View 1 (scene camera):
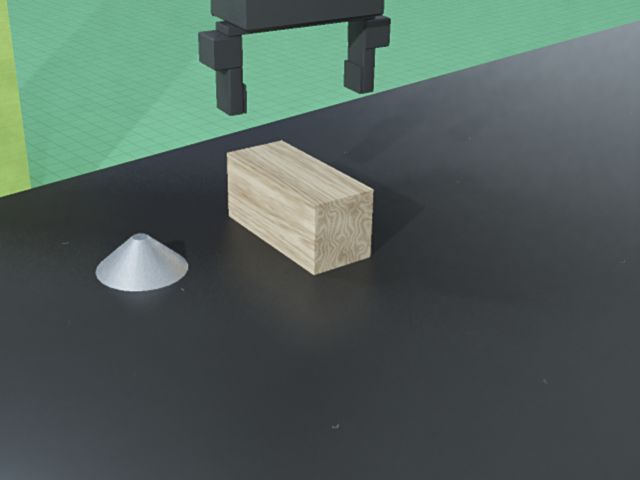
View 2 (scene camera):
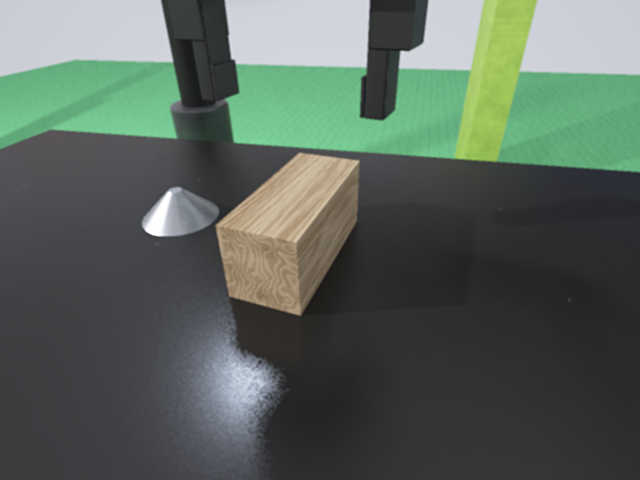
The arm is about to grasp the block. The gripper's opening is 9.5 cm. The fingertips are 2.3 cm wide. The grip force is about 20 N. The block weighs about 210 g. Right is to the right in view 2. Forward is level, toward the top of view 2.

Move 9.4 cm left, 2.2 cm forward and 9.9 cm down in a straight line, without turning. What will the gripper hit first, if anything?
The block
